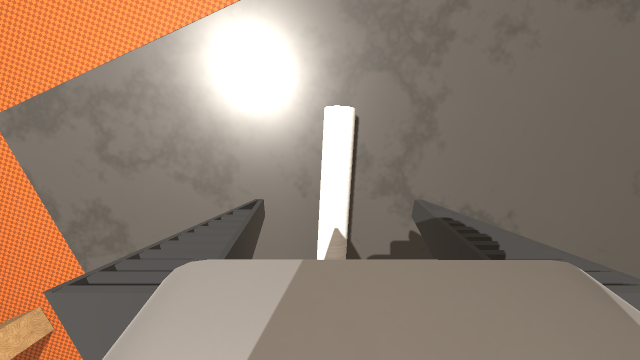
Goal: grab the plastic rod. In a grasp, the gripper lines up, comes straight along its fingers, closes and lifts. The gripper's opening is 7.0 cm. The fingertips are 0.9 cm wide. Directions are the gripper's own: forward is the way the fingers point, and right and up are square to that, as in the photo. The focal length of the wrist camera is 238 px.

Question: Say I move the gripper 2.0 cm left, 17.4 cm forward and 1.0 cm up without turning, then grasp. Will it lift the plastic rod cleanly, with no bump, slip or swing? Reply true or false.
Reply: false
